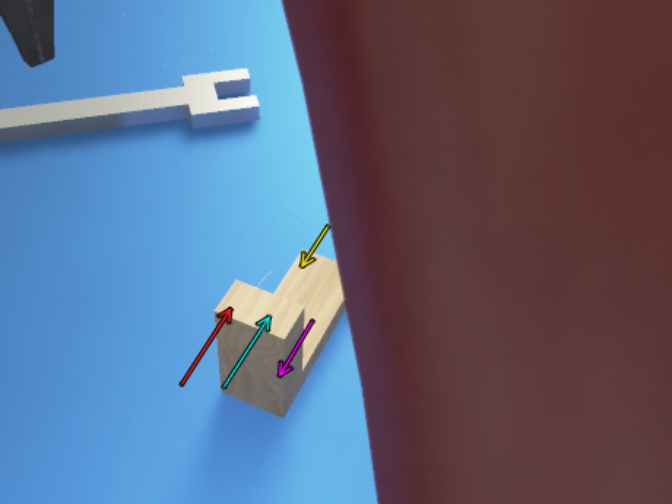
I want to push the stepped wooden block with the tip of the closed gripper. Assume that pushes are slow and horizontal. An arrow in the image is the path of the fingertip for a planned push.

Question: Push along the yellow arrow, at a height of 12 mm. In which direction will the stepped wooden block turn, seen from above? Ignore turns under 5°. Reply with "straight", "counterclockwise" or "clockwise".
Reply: straight
